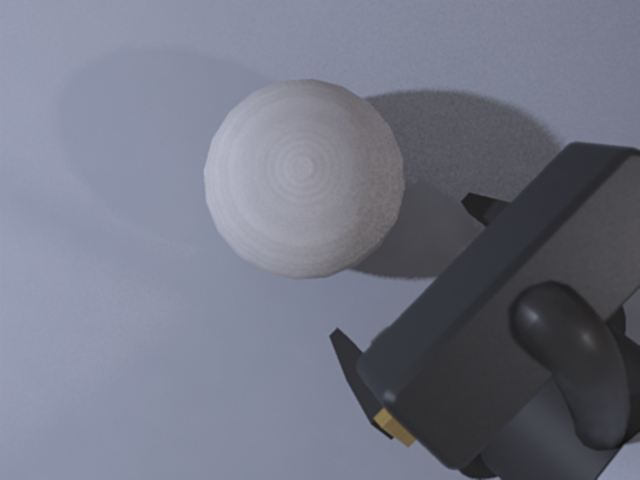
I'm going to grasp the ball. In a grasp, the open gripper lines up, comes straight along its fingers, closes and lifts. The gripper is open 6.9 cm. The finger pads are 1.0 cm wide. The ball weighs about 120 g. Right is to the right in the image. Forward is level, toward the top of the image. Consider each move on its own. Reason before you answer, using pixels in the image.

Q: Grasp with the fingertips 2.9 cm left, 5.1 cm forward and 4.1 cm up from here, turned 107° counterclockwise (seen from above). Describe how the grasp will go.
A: Open fingertips: (242, 76) and (418, 168)
Their height above the table: 5.5 cm
Way in: clear.
The fingers overlap it by 1.0 cm from their tips.
They meet a corner or a slope.
That's too steep for friction to hold.
Answer: It slips out of the fingers as they lift.

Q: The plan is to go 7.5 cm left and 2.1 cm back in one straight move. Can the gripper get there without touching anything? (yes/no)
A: Path of the gripper's tip: (403, 268) to (212, 322)
Height above the table: 1.4 cm to 1.4 cm
After 3.4 cm, a finger hits the ball at (377, 223).
Answer: no

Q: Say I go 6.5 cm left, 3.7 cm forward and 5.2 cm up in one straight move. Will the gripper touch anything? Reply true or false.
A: Path of the gripper's tip: (403, 268) to (222, 156)
Height above the table: 1.4 cm to 6.6 cm
After 3.5 cm, a finger hits the ball at (401, 156).
Answer: true
